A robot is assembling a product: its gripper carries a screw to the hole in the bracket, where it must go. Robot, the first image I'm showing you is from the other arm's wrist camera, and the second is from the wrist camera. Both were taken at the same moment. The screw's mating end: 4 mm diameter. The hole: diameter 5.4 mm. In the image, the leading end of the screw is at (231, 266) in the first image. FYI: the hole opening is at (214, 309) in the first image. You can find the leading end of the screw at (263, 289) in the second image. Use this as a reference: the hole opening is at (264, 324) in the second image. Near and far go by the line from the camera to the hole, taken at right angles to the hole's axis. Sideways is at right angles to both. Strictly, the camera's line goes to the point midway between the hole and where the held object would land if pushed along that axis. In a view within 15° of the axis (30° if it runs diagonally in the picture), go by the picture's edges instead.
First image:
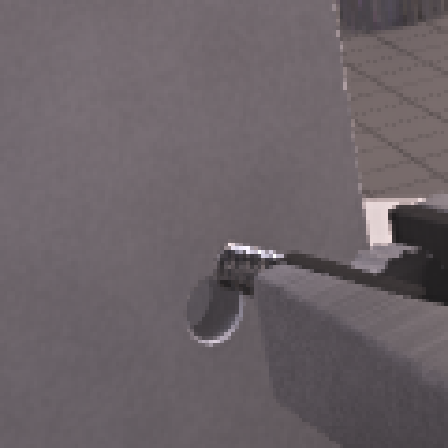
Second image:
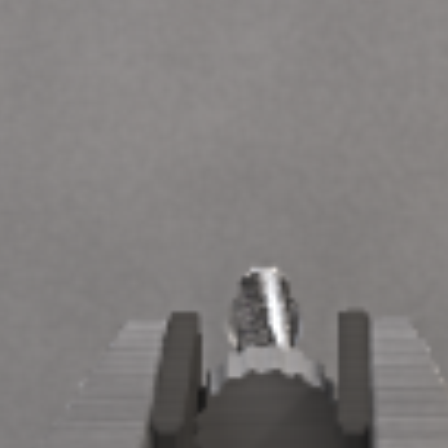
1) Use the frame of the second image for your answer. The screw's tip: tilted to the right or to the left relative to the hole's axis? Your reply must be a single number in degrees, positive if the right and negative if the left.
-3

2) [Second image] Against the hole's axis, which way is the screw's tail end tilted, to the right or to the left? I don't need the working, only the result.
right

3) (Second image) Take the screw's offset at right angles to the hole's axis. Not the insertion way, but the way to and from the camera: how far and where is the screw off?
4.4 mm too close to the camera

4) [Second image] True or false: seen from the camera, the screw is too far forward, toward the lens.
True

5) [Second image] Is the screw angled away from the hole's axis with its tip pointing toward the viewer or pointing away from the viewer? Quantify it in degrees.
0°
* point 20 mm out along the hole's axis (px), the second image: (254, 442)
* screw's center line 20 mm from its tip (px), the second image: (267, 409)
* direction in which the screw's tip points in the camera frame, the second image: [-0.03, -0.41, 0.91]
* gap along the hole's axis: 3.6 mm
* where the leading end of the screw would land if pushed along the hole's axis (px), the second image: (265, 271)
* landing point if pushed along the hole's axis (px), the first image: (208, 259)
